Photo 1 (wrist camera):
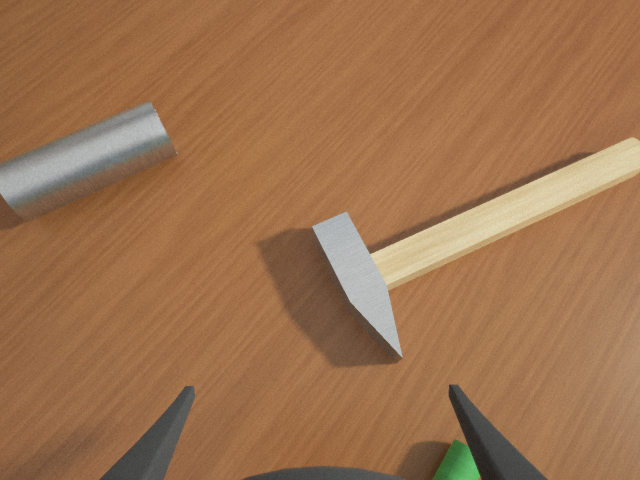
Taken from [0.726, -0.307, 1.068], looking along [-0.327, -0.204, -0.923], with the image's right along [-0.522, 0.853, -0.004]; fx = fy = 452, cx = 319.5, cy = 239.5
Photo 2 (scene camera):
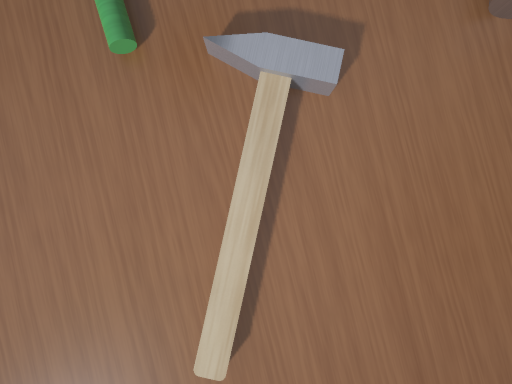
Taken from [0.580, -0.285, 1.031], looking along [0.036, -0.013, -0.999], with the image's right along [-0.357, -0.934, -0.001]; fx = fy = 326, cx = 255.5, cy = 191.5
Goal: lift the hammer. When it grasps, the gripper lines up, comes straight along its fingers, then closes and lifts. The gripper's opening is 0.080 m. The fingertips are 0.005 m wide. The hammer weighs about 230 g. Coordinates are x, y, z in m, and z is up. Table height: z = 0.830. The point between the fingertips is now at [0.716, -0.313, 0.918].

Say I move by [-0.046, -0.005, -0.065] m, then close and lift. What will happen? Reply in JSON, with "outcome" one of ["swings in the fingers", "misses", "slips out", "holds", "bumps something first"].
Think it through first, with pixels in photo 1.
Open fingertips: [279, 309] and [445, 308]
Their height above the table: 0.023 m
Way in: clear.
Between the pads: nothing. They close 0.001 m short of it.
Answer: {"outcome": "misses"}

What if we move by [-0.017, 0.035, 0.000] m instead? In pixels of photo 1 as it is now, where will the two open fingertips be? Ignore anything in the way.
[318, 402] and [575, 401]

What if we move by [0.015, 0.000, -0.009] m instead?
[173, 433] and [422, 432]

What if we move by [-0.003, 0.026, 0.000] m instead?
[267, 428] and [530, 426]

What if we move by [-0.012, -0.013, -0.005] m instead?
[190, 340] and [425, 338]
